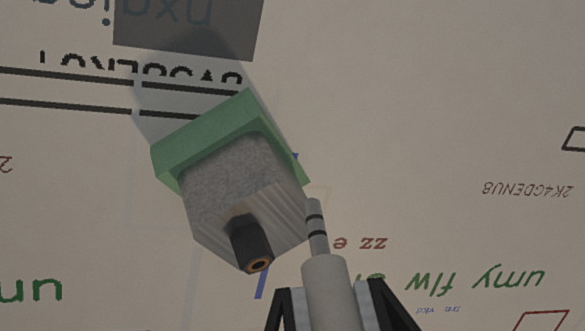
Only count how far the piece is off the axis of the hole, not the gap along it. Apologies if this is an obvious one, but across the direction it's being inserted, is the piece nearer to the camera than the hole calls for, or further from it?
nearer

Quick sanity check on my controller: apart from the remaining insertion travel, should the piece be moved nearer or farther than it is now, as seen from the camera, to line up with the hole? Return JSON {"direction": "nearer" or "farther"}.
{"direction": "farther"}

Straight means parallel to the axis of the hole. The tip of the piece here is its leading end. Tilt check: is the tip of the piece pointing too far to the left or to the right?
right

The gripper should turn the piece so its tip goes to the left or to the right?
So the tip goes to the left.

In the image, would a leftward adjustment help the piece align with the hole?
Yes

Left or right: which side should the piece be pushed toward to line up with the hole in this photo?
left

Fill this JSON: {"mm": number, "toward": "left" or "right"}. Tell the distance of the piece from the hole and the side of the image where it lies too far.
{"mm": 16.3, "toward": "right"}

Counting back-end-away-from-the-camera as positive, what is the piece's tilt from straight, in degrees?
-5 degrees

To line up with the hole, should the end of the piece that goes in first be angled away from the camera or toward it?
toward
